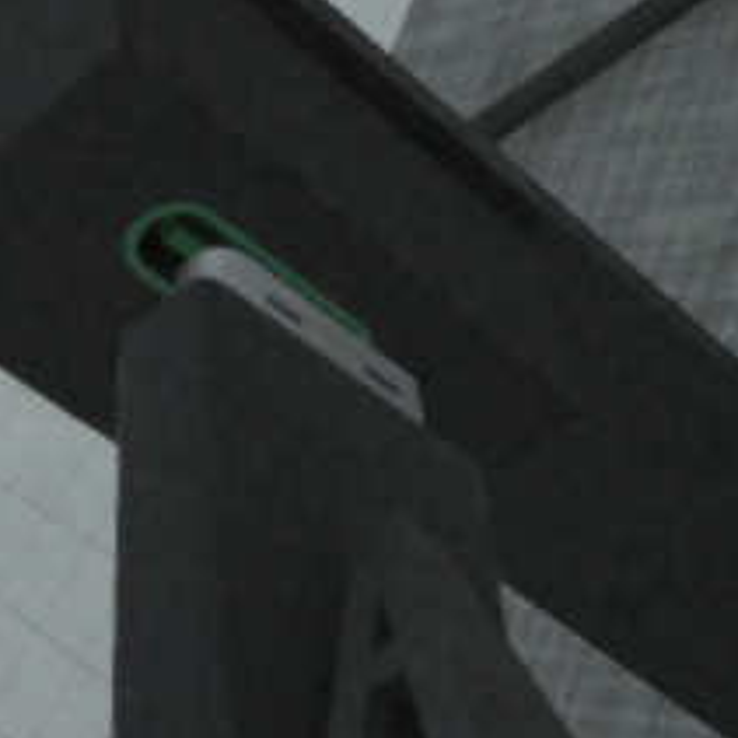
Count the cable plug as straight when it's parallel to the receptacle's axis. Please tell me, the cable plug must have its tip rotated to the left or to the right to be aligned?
To the left.
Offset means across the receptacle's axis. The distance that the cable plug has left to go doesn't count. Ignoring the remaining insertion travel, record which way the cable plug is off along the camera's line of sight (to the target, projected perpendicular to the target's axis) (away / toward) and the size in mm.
Toward, 5.7 mm
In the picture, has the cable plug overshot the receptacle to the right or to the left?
It has overshot to the right.
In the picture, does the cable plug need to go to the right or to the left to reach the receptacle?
It needs to go to the left.
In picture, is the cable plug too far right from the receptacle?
Yes
